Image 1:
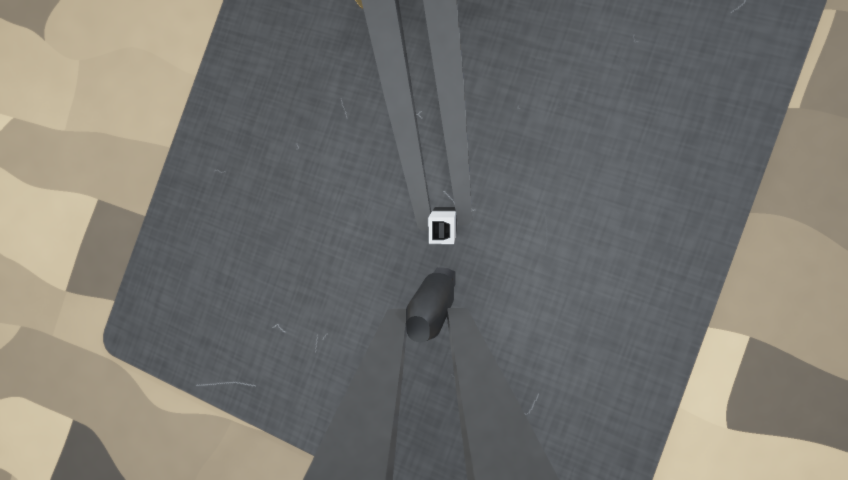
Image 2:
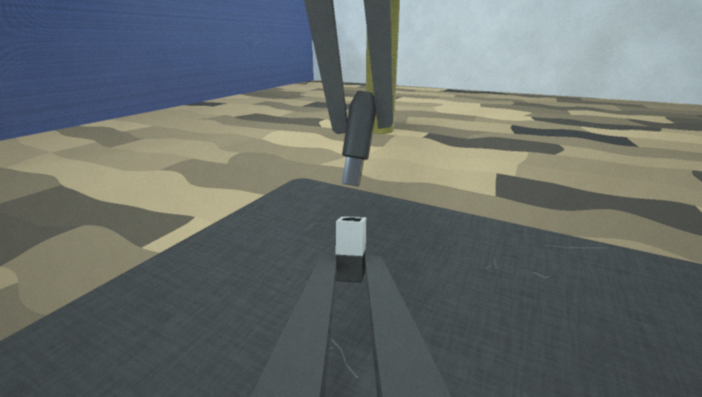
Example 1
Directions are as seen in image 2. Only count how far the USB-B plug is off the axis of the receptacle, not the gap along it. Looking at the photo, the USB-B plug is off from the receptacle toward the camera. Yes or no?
No
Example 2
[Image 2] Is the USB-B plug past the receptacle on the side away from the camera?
Yes
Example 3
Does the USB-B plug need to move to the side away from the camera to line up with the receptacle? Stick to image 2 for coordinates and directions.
No
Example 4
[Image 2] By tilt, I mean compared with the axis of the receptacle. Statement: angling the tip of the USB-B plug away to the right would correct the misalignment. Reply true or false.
true
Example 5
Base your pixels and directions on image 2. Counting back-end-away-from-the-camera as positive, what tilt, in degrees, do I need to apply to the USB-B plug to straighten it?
-2 degrees
